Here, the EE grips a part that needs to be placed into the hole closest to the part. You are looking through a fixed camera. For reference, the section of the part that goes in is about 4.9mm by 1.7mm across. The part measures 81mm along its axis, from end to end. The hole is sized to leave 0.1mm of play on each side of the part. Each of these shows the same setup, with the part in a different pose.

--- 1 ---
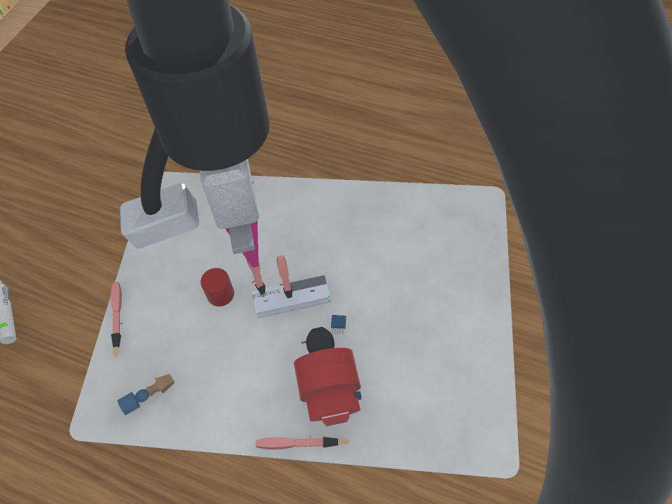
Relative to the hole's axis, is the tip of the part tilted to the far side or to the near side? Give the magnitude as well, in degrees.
0°

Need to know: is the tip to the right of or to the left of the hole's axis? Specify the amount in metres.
left, 0.0011 m

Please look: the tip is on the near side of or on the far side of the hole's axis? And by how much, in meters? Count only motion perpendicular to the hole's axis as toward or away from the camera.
far side, 0.0023 m

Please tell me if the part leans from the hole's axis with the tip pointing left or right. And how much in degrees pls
0°

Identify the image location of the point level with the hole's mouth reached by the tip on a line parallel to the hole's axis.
(264, 299)

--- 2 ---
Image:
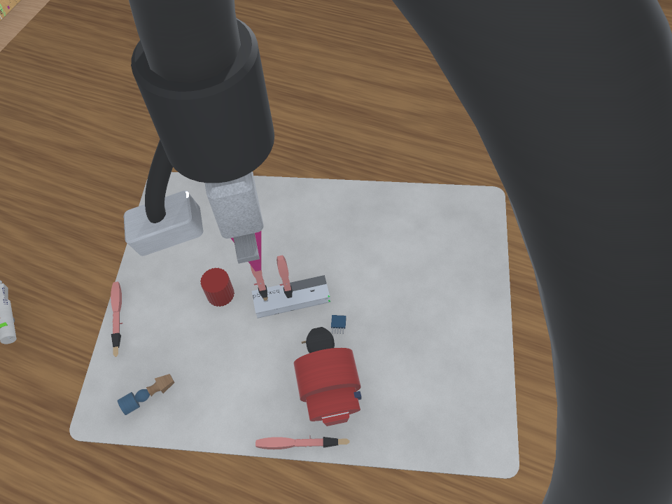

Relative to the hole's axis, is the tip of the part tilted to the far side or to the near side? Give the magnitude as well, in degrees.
0°

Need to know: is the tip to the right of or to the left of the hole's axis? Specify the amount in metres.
right, 0.0001 m

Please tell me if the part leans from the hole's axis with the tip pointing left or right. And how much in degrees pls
0°

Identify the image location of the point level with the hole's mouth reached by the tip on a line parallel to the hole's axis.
(266, 300)
